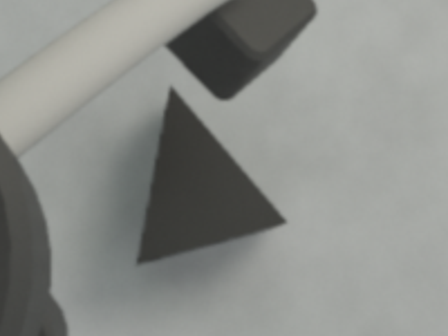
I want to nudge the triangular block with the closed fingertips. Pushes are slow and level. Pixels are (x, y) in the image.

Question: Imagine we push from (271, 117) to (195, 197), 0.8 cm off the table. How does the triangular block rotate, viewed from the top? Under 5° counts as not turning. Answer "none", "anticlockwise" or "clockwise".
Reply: none
